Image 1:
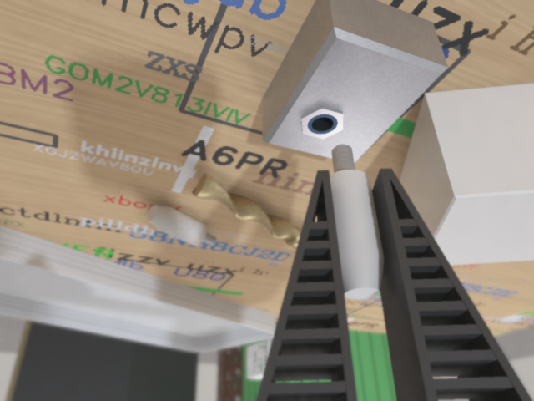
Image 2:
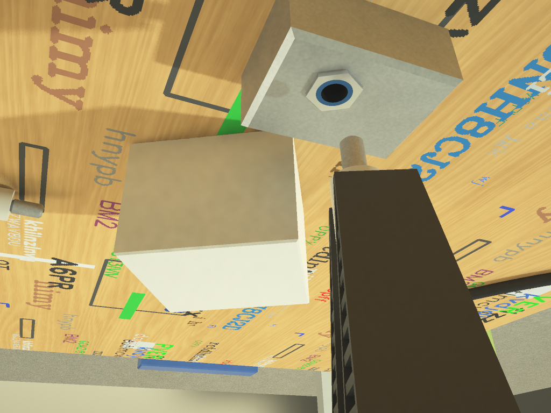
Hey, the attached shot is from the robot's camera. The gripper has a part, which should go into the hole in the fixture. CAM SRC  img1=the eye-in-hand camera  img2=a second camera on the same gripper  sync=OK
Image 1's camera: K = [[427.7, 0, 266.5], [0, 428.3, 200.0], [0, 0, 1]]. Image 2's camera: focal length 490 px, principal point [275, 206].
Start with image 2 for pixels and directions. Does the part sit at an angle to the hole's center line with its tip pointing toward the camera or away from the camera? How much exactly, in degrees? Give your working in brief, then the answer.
If it were straight, the part would be seen about 53° from end-on
It's seen about 53° from end-on
Its rear end leans 53 - 53 = 0°
Final answer: 0 deg
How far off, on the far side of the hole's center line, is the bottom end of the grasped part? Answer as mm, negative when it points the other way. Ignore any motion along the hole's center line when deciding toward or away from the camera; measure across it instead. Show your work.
Image 2: tip at [351, 140], hole at [334, 93]
Image 1: tip at [341, 148], hole at [322, 124]
Let g be the gap along the axis, d the offset away from image 2's camera, and s the offset to the right in image 2
s ≈ 2.5 mm
In image 2 it looks 11.1 mm out along the axis: 0.73 g + 0.68 d - 0.01 s = 11.1
In image 1 it looks 4.2 mm across the axis (right is positive): 1.0 d = 4.2
Solving: g = 11.3 mm, d = 4.2 mm
Final answer: 4.2
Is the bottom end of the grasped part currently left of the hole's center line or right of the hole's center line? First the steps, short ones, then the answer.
Tip at [351, 140], hole at [334, 93]
Gap along the axis ≈ 11.3 mm
Pushed straight in, it lands at [346, 103]
Its miss has a component of 10.5 px right
Scale that way ≈ 4.26 px/mm
Offset = 10.5 / 4.26 = 2.5 mm
Final answer: right
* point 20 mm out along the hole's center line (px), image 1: [329, 182]
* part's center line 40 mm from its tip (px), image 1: [362, 293]
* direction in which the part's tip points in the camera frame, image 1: [-0.02, -0.86, 0.52]
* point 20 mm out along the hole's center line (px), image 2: [342, 162]
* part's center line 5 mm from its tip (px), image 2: [353, 158]
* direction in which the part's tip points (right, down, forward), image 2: [-0.03, -0.86, 0.51]
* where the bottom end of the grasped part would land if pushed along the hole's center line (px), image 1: [336, 116]
